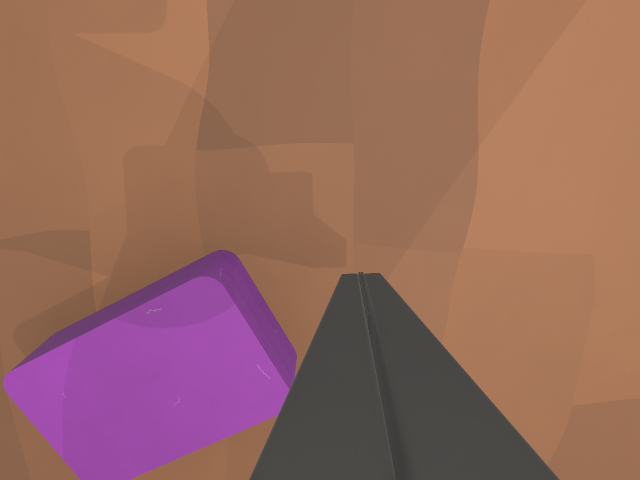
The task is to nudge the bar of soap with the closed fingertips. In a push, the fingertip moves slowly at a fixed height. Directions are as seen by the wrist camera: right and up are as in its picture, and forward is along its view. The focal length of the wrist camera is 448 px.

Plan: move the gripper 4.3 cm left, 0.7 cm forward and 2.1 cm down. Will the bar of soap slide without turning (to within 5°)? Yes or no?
Yes

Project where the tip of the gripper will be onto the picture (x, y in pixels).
(239, 344)

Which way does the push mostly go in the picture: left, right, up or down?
left

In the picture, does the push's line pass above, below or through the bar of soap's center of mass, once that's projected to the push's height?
Through it
